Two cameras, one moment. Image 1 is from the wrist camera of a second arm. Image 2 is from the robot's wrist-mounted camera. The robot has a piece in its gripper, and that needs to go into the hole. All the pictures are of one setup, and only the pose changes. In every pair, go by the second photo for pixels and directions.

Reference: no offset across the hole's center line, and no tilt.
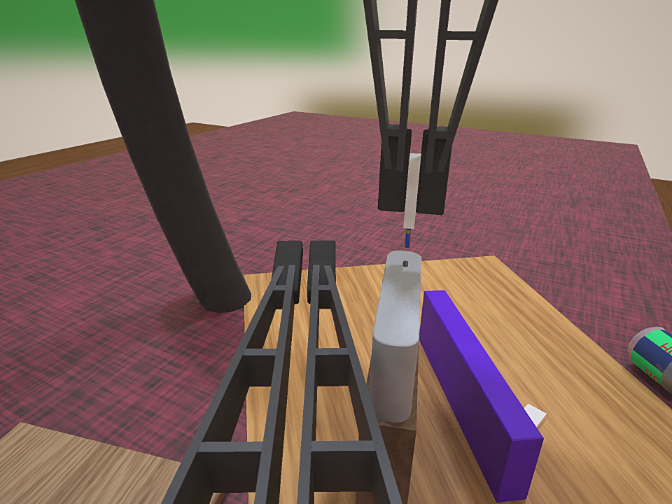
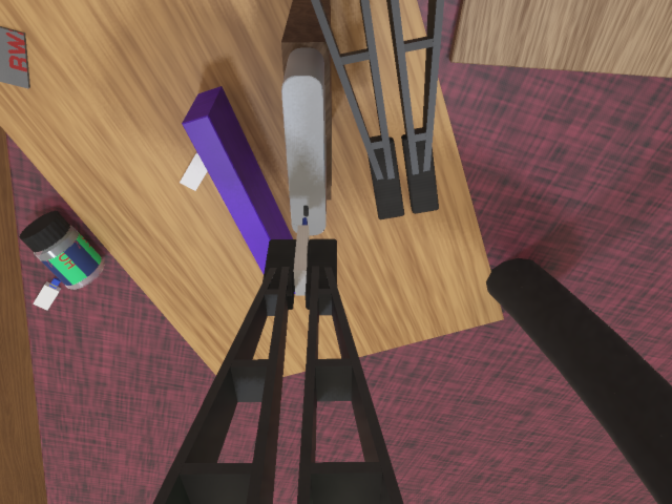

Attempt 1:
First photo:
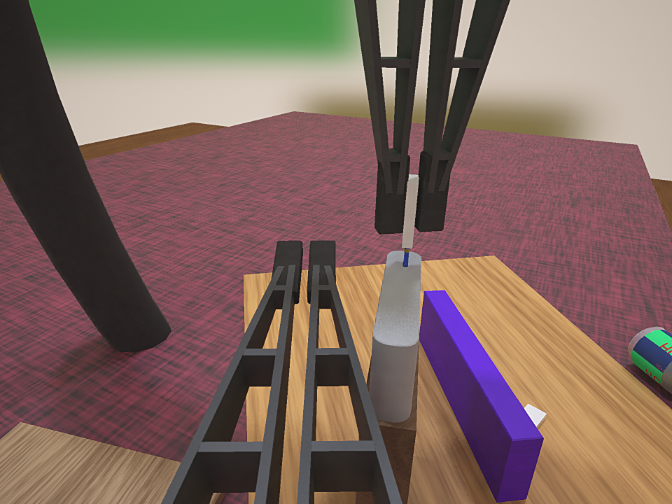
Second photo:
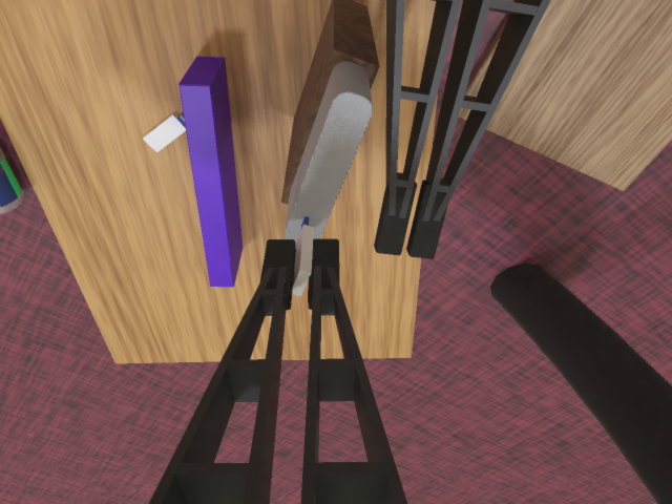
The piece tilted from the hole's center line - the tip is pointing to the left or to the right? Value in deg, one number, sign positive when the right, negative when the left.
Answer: 0
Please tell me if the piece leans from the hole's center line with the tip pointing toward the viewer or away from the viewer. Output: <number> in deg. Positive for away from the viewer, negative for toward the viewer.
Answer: 0
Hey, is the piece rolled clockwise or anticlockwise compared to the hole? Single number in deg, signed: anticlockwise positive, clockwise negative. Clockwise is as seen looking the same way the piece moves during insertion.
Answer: 0
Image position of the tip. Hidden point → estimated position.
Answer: (305, 222)
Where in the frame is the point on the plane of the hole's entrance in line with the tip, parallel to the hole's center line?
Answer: (305, 222)
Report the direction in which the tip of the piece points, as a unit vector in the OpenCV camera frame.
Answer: [0.00, -0.63, 0.78]
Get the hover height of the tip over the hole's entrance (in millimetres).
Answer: 0.2
